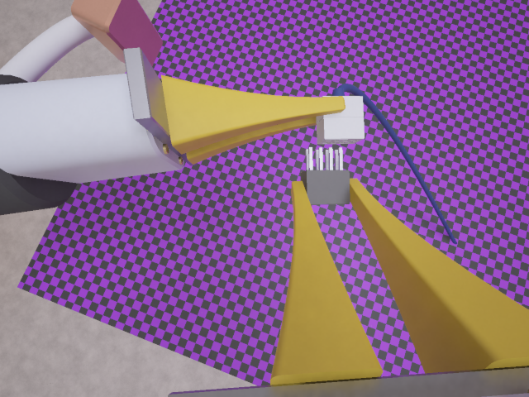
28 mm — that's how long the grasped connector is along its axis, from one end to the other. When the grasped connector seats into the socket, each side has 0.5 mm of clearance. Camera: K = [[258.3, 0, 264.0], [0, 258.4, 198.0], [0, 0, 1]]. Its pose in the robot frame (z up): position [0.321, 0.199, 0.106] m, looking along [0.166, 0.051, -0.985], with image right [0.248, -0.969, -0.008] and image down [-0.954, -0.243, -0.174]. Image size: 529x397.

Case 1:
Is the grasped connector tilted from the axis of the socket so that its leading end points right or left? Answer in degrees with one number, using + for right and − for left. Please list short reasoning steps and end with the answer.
Leading end at [323, 148]
20 mm back along its center line: [324, 188]
If it were straight, that would be at [325, 188]
The difference has a component of 0.7 px left
At about 2.05 px/mm, that's 0.7 / 2.05 = 0.3 mm
Its back end leans asin(0.3 / 20) = 1° that way, so its leading end points right
Answer: 1
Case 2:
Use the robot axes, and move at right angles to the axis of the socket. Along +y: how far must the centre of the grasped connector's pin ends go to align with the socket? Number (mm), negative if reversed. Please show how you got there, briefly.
Move right ≈ 8.7 mm, along [0.23, -0.94, 0.26]
Move farther from the camera ≈ 22.6 mm, along [0.22, -0.21, -0.95]
y: 8.7 × -0.94 + 22.6 × -0.21 = -12.9 mm
Answer: -12.9
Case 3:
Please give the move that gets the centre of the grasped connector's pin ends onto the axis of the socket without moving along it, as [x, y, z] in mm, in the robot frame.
[7.1, -12.8, -19.3]
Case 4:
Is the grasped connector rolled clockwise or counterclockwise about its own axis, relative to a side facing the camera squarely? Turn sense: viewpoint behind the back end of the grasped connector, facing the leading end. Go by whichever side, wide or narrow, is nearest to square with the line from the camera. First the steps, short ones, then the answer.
Across its leading end, its midline runs from [307, 148] to [339, 148]
Square to the camera, that would run from [306, 149] to [341, 147]
So it's rolled about 20° clockwise
Answer: clockwise
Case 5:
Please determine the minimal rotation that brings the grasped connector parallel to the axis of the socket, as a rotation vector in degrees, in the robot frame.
[0, 0, 1]
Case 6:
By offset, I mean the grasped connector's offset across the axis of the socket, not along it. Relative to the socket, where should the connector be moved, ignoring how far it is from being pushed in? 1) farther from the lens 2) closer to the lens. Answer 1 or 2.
1
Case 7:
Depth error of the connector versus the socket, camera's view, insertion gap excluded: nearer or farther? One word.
nearer
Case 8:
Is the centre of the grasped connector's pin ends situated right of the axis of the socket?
no
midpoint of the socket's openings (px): [340, 141]
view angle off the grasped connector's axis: 79 degrees
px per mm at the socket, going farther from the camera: 0.4
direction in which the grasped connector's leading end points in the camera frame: [-0.02, -1.00, 0.01]
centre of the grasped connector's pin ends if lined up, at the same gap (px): [340, 154]
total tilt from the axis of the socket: 1 degree
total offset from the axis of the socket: 24.2 mm
